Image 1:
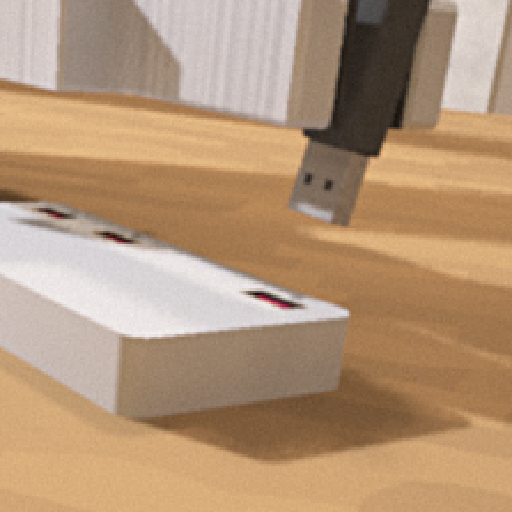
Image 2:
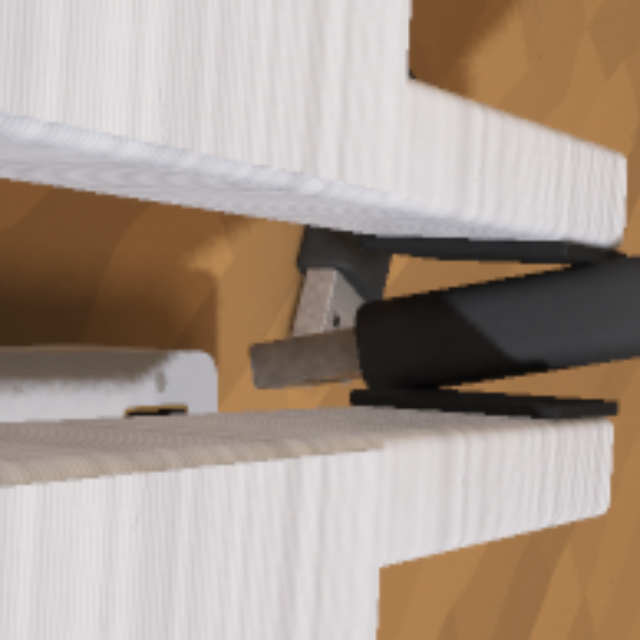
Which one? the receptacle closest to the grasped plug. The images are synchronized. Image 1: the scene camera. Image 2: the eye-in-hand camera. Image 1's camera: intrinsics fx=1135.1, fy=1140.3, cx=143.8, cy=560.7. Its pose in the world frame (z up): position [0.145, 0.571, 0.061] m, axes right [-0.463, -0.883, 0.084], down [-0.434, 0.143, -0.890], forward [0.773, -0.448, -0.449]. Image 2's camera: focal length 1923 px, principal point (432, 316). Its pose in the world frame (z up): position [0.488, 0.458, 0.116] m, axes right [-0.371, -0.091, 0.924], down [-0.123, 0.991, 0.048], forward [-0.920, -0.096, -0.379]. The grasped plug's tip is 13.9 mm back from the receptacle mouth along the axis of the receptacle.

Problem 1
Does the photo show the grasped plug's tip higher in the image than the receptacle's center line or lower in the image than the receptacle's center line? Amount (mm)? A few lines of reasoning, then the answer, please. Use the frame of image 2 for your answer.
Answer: Tip at (275, 367), receptacle at (155, 433)
Gap along the axis ≈ 13.9 mm
Pushed straight in, it lands at (158, 359)
Its miss has a component of 74.0 px up in the image
Scale that way ≈ 9.5 px/mm
Offset = 74.0 / 9.5 = 7.8 mm
Answer: 7.8 mm higher

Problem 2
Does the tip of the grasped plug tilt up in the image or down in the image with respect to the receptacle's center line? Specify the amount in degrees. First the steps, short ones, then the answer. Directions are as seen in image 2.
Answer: Tip at (275, 367)
30 mm back along its center line: (552, 321)
If it were straight, that would be at (552, 385)
The difference has a component of 63.8 px up in the image
At about 10.3 px/mm, that's 63.8 / 10.3 = 6.2 mm
Its rear end leans asin(6.2 / 30) = 12° that way, so its tip points down in the image
Answer: 12° down

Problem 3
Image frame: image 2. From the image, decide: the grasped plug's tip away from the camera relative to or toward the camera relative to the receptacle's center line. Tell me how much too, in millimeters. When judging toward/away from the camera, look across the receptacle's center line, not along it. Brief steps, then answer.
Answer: Image 2: tip at (275, 367), receptacle at (155, 433)
Image 1: tip at (316, 217), receptacle at (272, 299)
Let g be the gap along the axis, d the offset away from image 2's camera, and s the offset downward in image 2
s ≈ -7.8 mm
In image 2 it looks 11.6 mm out along the axis: 0.86 g + 0.5 d + 0.01 s = 11.6
In image 1 it looks 14.7 mm out along the axis: 0.97 g - 0.18 d - 0.14 s = 14.7
Solving: g = 13.9 mm, d = -0.6 mm
Answer: 0.6 mm toward
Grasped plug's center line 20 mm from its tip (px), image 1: (354, 99)
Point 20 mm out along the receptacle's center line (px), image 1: (288, 182)
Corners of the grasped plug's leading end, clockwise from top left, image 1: (286, 207), (303, 212), (348, 227), (330, 223)
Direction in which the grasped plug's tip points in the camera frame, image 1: [-0.27, 0.90, 0.35]
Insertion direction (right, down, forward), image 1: [-0.08, 0.89, 0.45]
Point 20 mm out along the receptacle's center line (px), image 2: (326, 447)
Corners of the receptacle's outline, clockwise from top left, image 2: (125, 411), (185, 408), (183, 453), (123, 460)
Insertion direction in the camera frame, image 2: [-0.92, -0.05, 0.38]
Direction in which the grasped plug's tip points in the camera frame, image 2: [-0.93, 0.16, 0.34]
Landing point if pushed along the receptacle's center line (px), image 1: (305, 296)

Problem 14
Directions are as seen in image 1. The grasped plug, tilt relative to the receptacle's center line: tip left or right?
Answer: Left

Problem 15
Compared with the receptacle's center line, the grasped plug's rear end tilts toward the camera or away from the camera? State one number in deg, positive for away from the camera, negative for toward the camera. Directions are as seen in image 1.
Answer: +7

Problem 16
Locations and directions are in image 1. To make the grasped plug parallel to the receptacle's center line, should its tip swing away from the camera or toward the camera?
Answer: Away
